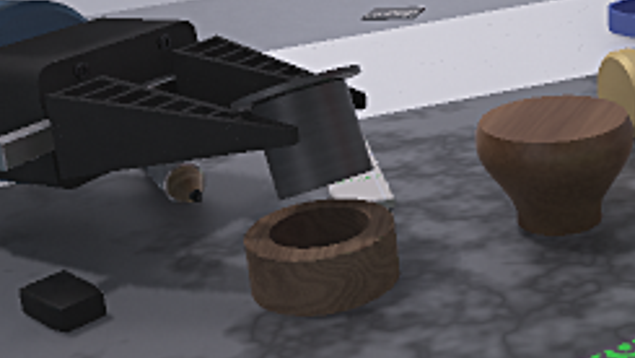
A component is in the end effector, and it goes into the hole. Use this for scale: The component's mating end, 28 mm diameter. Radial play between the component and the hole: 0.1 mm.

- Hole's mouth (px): (319, 226)
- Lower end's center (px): (326, 185)
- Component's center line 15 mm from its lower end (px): (311, 134)
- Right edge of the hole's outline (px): (369, 219)
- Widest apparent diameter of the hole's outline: 101 px
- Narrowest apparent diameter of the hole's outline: 39 px
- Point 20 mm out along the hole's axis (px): (310, 159)
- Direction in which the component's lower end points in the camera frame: [0.31, 0.95, -0.05]
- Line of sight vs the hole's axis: 67°
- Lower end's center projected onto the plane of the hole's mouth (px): (331, 218)
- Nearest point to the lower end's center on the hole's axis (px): (315, 193)
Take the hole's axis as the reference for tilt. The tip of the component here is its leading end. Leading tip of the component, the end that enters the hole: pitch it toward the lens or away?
Away
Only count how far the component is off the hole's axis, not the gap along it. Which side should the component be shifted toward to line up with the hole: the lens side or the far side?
the lens side
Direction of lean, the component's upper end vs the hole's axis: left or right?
Left
